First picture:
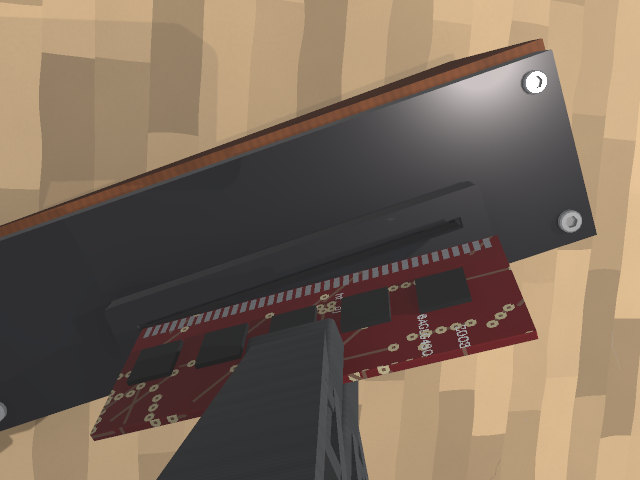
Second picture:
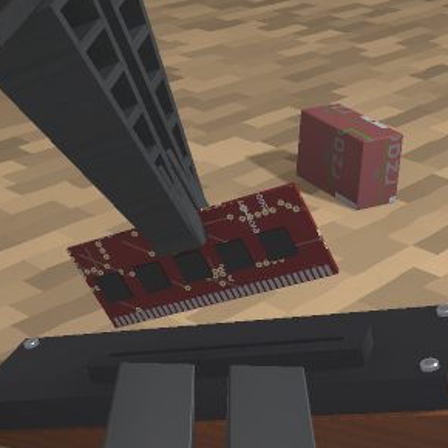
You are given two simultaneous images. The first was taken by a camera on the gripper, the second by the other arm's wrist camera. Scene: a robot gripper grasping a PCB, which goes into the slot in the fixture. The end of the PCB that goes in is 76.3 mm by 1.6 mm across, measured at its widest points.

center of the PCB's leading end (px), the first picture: (310, 287)
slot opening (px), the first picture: (298, 277)
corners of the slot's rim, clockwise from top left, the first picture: (144, 324), (453, 220), (455, 228), (147, 331)
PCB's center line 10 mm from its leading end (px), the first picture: (307, 315)
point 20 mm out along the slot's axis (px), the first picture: (297, 306)
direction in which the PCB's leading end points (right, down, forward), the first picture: [0.06, -0.47, 0.88]
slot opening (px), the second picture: (222, 346)
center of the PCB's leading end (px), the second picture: (222, 301)
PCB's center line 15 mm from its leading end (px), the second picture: (200, 262)
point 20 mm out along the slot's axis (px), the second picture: (206, 287)
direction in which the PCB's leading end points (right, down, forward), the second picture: [0.44, 0.80, 0.41]
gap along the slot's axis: 14 mm
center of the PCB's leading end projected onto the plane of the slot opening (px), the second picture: (233, 344)
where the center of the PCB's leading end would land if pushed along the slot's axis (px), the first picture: (309, 267)
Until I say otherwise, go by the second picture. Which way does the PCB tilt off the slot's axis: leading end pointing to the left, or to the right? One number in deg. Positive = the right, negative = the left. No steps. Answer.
+13
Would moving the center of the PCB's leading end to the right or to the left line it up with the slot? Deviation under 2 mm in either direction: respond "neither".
left
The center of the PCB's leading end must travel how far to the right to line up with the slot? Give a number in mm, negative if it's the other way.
-3
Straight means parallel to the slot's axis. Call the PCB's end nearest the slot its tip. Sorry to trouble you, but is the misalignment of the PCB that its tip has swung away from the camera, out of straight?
Yes
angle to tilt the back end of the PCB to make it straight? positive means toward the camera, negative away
-7°
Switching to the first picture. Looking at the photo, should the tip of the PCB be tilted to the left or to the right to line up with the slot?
To the left.
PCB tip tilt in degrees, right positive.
5
